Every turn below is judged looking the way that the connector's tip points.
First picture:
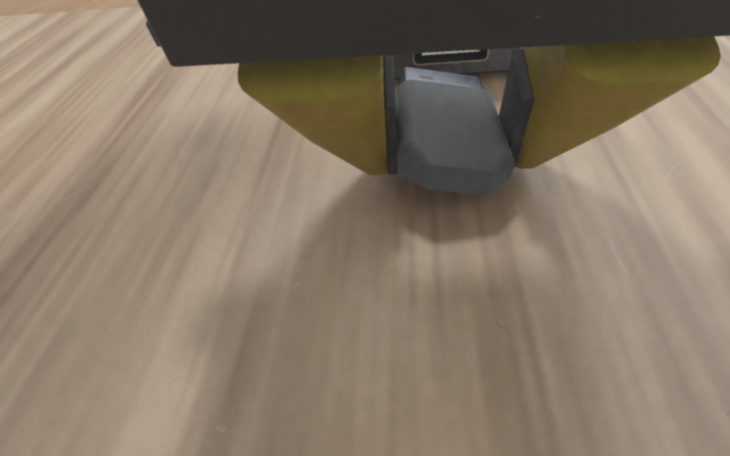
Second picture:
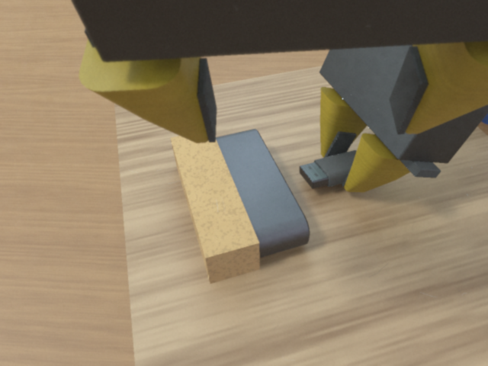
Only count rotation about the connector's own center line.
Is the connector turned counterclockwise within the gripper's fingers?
No
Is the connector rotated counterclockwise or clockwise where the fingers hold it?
Clockwise
